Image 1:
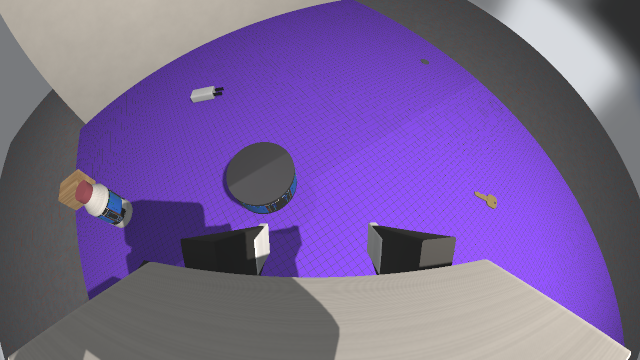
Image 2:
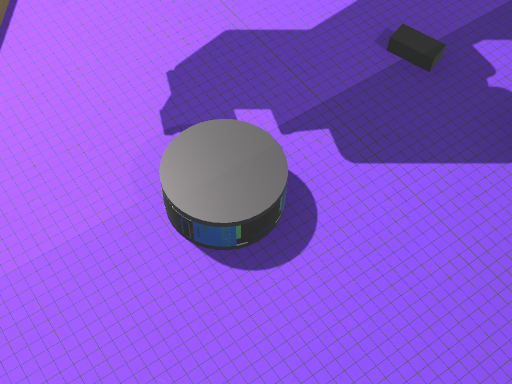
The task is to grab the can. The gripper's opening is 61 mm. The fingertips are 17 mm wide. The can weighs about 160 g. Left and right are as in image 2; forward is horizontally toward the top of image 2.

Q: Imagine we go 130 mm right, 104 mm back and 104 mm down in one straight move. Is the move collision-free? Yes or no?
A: No
